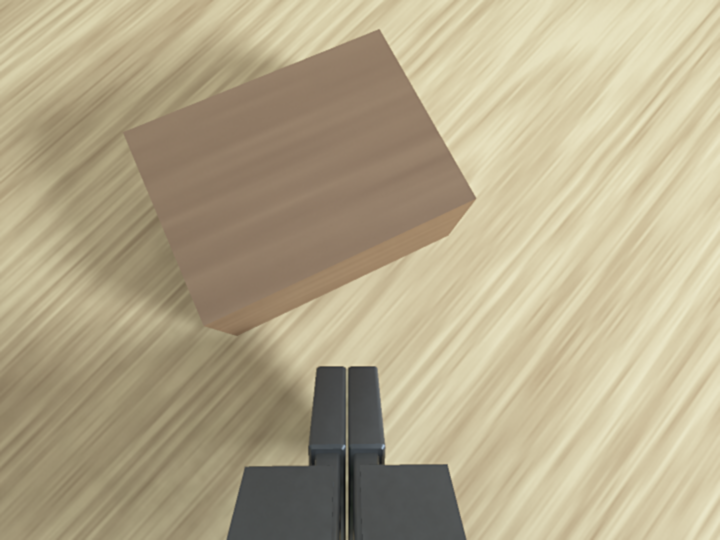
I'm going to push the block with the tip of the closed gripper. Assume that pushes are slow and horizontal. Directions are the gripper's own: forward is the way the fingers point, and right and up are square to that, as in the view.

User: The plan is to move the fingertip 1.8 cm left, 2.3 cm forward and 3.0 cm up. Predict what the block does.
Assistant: It slides, and turns clockwise by about 25° (seen from above).

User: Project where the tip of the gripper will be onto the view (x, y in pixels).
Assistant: [272, 249]

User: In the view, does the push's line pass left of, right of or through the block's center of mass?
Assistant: Left of it
